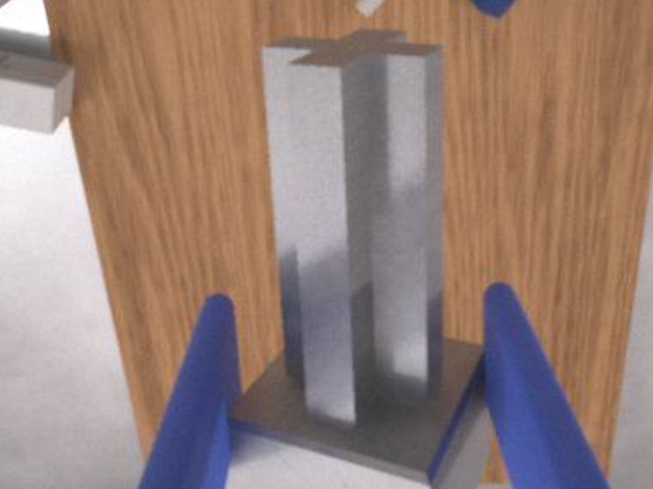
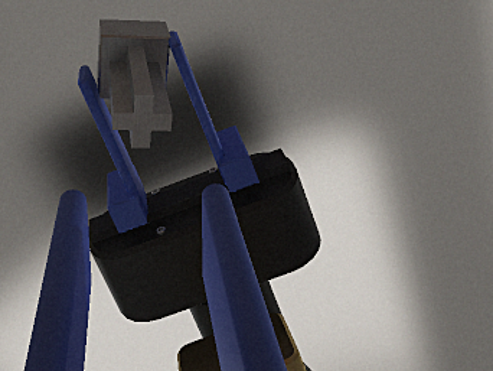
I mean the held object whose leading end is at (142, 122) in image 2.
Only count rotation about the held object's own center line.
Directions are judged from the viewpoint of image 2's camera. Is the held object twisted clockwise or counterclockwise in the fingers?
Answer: clockwise
